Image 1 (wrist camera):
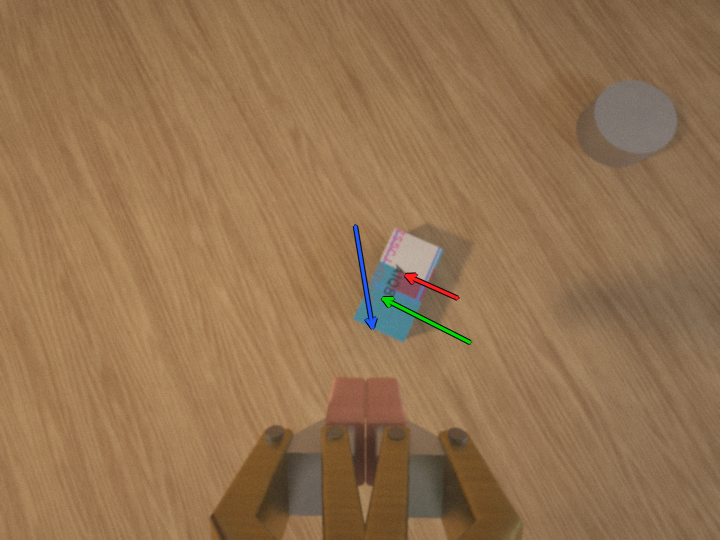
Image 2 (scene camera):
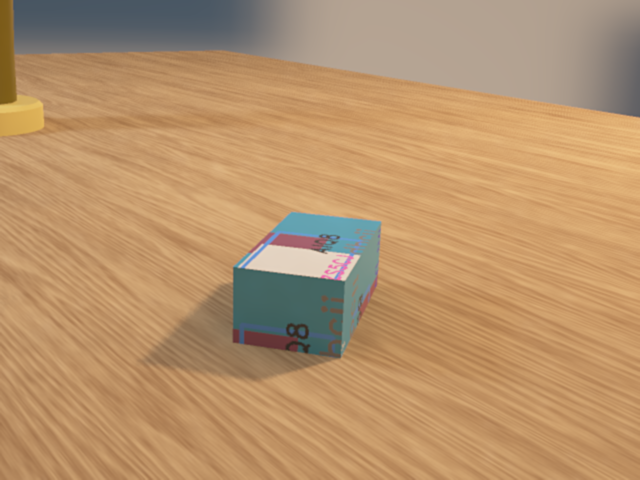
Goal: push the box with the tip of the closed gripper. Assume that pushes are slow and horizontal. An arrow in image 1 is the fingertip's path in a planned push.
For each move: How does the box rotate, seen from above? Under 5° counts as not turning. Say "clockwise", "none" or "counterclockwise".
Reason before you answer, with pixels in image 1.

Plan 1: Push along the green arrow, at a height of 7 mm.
Center of mass: (397, 286)
Path: (469, 342) to (383, 298)
Looking along the push, its line passes 12 mm left of the center of mass.
Pushing on the left turns it clockwise.
Answer: clockwise
